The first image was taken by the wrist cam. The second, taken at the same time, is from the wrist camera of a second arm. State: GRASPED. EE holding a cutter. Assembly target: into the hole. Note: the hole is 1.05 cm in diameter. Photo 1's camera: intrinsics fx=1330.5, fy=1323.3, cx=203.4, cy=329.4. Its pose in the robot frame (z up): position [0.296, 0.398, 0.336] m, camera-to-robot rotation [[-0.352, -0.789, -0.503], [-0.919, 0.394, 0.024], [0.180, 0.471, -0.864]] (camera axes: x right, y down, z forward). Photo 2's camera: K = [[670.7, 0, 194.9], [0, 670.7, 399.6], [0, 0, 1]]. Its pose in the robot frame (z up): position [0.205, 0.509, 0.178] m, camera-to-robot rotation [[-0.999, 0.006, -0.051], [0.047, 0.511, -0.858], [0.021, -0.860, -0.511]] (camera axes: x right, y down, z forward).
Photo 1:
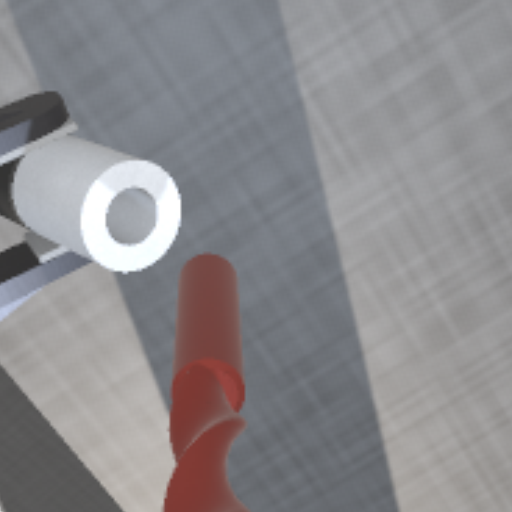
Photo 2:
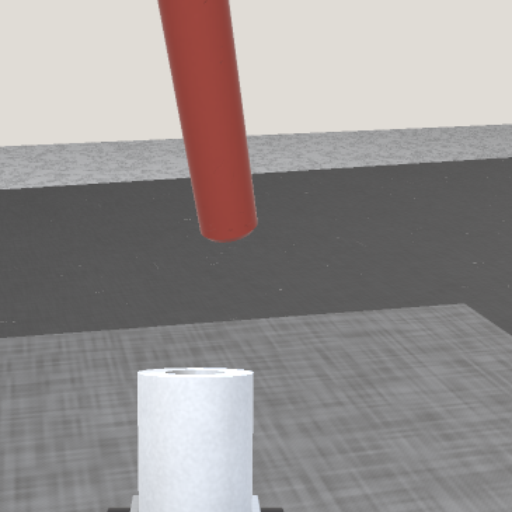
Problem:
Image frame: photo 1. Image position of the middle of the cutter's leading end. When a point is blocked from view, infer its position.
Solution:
(208, 280)
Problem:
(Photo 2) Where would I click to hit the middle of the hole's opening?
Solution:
(195, 372)
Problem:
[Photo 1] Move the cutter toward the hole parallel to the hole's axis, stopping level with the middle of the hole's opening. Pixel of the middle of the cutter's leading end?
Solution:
(136, 247)
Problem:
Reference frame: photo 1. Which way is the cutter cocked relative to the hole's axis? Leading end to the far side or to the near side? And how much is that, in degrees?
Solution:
Far side, 29°
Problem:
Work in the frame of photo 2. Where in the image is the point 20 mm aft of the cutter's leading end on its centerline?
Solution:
(210, 107)
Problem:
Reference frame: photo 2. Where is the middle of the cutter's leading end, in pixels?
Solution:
(229, 231)
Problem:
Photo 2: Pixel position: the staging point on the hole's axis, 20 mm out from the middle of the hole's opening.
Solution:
(195, 254)
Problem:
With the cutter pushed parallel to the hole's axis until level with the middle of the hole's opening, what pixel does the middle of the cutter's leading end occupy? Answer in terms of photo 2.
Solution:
(228, 372)
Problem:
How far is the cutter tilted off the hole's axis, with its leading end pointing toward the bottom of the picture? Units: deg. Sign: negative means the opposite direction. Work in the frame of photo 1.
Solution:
-16
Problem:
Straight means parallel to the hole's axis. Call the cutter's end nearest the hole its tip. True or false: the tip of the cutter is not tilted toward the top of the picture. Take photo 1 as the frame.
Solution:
False
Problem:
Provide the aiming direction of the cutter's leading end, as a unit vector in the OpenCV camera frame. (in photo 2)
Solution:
[0.18, 0.78, 0.61]
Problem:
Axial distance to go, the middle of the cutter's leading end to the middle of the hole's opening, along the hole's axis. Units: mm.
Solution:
24 mm
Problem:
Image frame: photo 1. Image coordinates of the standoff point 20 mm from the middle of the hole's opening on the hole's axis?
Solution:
(192, 241)
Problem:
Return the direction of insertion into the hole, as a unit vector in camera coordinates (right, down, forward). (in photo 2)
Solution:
[0.00, 0.99, 0.12]
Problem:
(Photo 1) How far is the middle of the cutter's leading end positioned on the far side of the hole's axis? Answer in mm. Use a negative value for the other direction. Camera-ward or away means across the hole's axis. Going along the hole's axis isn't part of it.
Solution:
+3
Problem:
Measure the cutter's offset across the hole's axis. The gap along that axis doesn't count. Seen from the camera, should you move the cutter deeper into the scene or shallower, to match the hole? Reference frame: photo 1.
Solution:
Shallower
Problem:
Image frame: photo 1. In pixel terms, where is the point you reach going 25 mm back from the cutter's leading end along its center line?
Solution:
(208, 332)
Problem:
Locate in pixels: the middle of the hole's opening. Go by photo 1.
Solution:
(132, 216)
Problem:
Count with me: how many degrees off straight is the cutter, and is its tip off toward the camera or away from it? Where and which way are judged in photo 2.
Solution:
31 degrees, away from the camera.
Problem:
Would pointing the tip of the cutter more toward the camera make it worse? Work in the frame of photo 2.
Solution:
No
